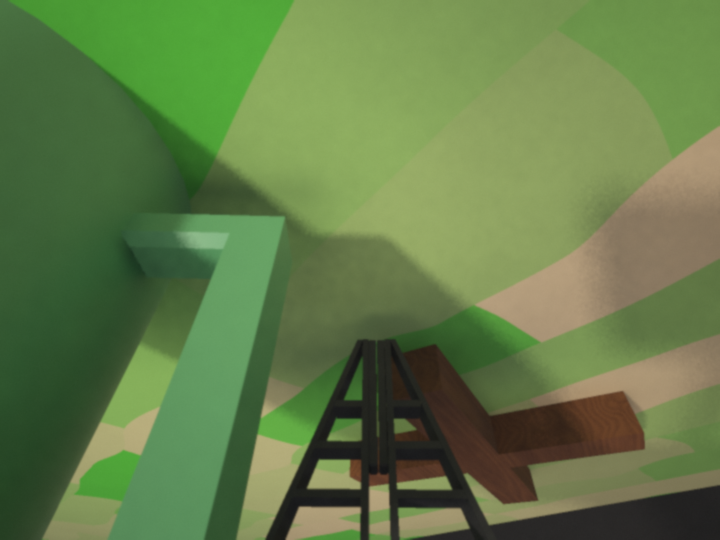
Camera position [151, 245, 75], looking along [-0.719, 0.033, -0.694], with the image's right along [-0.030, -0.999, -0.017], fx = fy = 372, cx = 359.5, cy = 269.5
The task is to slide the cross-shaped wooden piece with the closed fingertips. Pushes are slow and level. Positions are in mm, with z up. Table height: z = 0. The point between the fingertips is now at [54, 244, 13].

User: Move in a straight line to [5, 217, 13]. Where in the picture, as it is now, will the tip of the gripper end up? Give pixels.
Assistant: [443, 412]

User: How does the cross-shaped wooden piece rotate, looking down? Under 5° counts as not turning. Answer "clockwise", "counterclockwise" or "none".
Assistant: none
